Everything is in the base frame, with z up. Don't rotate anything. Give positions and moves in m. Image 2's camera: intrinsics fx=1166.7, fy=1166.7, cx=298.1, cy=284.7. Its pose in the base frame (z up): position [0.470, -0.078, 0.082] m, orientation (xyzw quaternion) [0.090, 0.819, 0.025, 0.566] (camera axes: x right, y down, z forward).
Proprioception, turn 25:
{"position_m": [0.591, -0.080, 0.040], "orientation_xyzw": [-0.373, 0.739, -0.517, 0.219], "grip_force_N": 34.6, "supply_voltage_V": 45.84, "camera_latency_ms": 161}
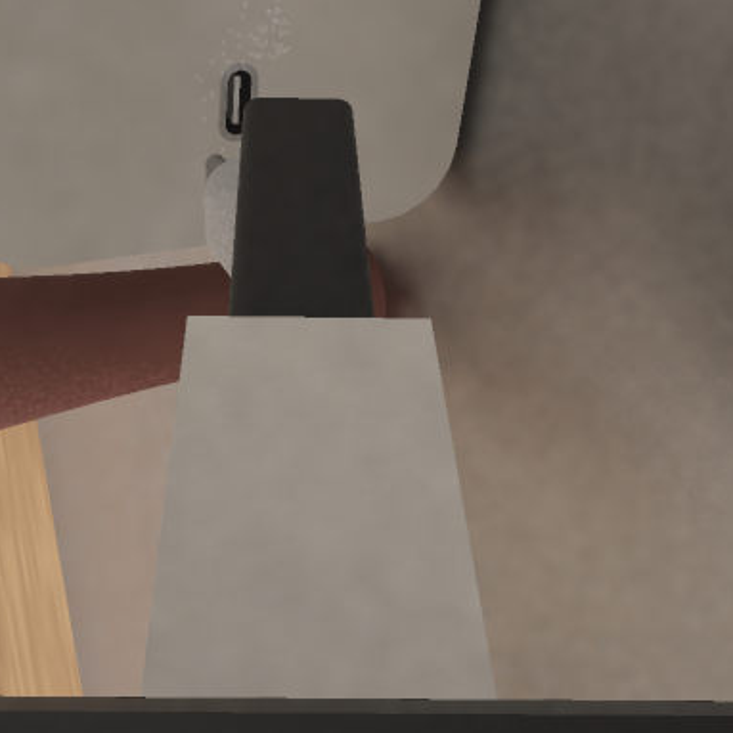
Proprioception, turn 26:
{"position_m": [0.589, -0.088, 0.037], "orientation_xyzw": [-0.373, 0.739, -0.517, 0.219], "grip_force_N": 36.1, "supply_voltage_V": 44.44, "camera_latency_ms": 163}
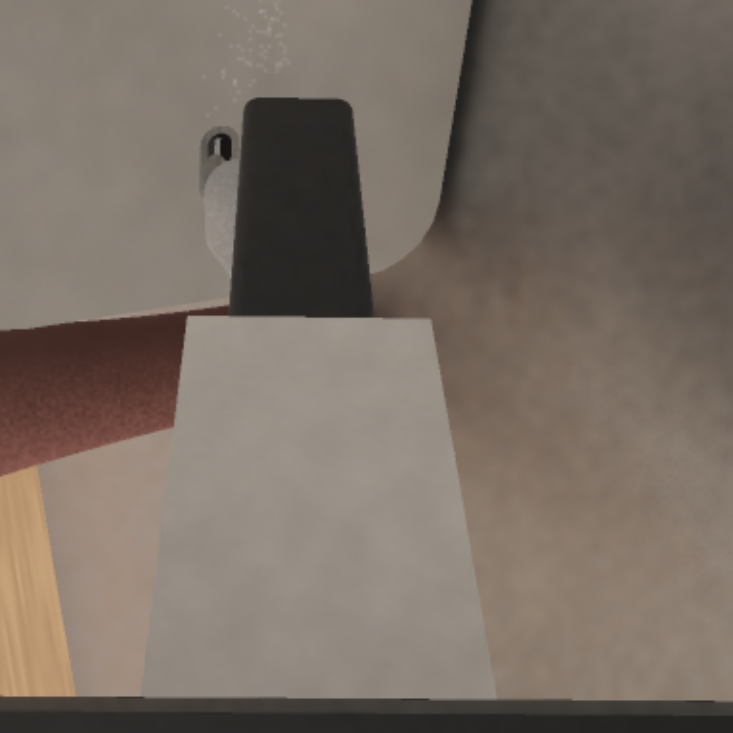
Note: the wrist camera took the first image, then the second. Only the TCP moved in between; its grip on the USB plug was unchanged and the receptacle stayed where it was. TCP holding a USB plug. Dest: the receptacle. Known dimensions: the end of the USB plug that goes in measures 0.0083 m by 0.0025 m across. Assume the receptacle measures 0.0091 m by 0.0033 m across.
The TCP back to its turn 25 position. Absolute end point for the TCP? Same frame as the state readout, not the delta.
[0.591, -0.080, 0.040]

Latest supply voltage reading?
44.44 V
